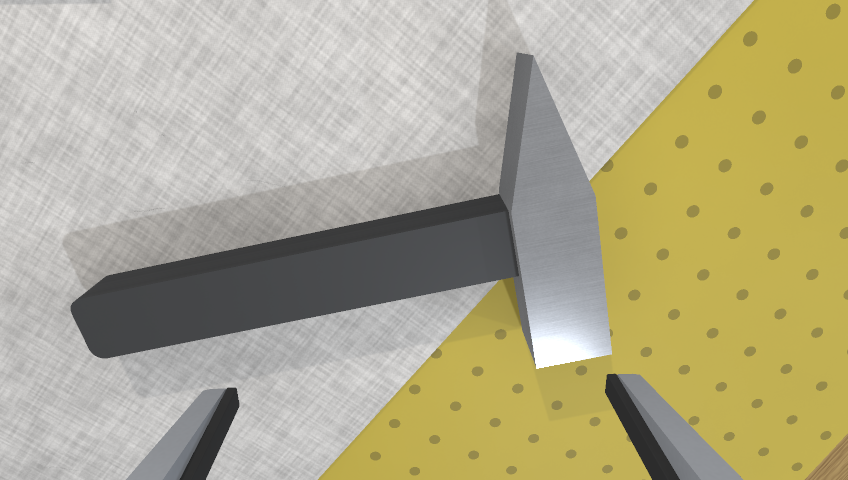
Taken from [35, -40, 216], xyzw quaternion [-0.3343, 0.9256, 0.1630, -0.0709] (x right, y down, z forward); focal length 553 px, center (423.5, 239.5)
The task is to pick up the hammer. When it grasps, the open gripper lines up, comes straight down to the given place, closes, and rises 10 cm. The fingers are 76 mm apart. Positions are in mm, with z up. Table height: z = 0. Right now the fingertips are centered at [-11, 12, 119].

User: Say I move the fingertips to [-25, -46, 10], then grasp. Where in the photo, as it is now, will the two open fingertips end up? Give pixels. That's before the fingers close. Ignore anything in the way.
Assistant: [443, 135] and [646, 129]

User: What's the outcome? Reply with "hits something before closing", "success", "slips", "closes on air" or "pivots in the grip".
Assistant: pivots in the grip

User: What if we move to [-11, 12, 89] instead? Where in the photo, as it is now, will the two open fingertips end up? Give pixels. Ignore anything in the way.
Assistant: [273, 323] and [566, 313]

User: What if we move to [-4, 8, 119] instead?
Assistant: [223, 366] and [597, 352]

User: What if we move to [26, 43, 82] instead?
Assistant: [101, 313] and [384, 304]
